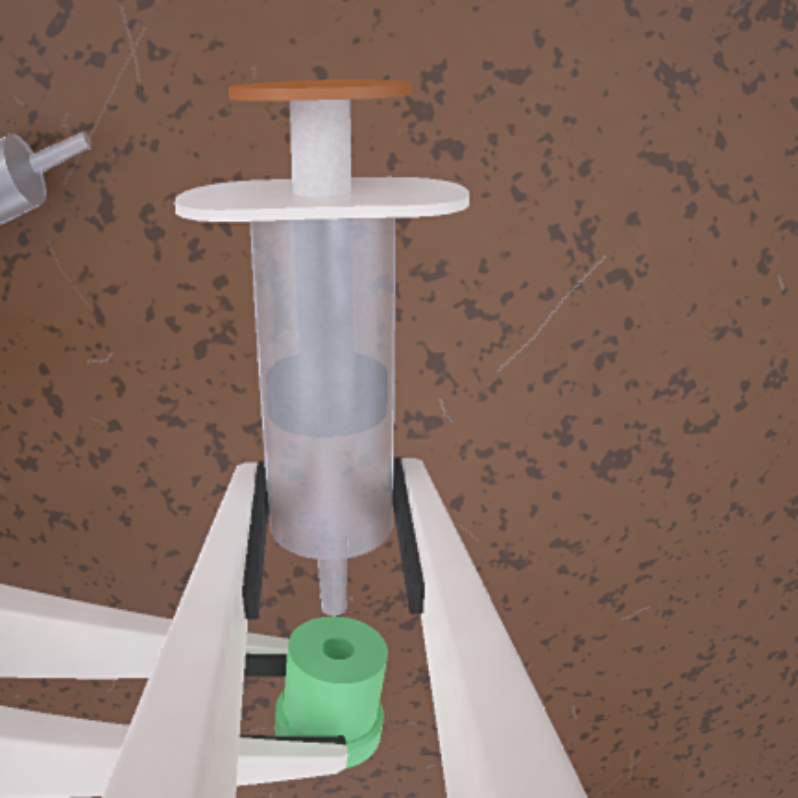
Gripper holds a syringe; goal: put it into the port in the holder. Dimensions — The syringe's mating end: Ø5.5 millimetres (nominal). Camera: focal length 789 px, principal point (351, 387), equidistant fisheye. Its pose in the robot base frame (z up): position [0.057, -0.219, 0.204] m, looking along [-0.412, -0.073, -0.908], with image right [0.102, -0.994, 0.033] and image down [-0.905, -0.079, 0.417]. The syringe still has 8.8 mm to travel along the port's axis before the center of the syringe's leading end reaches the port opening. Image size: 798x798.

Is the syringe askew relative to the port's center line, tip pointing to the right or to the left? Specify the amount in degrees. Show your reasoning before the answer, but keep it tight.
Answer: Tip at (334, 607)
50 mm back along its center line: (326, 346)
If it were straight, that would be at (364, 346)
The difference has a component of 38.4 px to the left
At about 6.75 px/mm, that's 38.4 / 6.75 = 5.7 mm
Its rear end leans asin(5.7 / 50) = 7° that way, so its tip points to the right
Answer: 7 degrees right
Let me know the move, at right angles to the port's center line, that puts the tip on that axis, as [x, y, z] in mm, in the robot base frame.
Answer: [0.0, -1.5, 1.3]
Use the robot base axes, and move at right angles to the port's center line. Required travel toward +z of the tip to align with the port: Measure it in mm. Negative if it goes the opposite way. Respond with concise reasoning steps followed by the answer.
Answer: Move to the right ≈ 1.6 mm, along [0.00, -1.00, 0.10]
Move away from the viewer ≈ -1.1 mm, along [-0.01, -0.10, -1.00]
z: 1.6 × 0.1 + -1.1 × -1.0 = 1.3 mm
Answer: +1.3
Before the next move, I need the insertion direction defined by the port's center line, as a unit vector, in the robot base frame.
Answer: [-1.00, 0.00, 0.01]
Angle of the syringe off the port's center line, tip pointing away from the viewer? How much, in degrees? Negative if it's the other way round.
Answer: +1
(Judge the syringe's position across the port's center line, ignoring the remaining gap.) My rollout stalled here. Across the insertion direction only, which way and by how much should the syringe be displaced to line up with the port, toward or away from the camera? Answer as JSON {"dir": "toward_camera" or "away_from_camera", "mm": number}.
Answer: {"dir": "toward_camera", "mm": 1.1}
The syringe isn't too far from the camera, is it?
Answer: Yes, it is.
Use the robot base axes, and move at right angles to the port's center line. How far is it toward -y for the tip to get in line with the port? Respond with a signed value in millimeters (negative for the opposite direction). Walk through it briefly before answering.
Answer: Move to the right ≈ 1.6 mm, along [0.00, -1.00, 0.10]
Move away from the viewer ≈ -1.1 mm, along [-0.01, -0.10, -1.00]
y: 1.6 × -1.0 + -1.1 × -0.1 = -1.5 mm
Answer: +1.5
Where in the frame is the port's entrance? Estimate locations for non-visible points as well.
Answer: (338, 648)
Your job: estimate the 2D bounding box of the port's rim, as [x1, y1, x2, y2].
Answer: [321, 637, 354, 659]
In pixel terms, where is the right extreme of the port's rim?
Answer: (354, 650)
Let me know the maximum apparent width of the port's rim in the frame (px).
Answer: 33
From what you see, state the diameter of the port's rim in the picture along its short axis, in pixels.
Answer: 22
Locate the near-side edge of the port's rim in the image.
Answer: (336, 659)
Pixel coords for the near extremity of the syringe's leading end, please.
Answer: (333, 615)
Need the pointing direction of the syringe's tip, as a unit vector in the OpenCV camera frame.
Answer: [0.01, 0.91, 0.42]
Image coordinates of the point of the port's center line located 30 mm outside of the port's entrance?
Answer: (355, 514)
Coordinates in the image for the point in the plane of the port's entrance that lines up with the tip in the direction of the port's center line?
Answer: (329, 643)
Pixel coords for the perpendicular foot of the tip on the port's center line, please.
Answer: (342, 612)
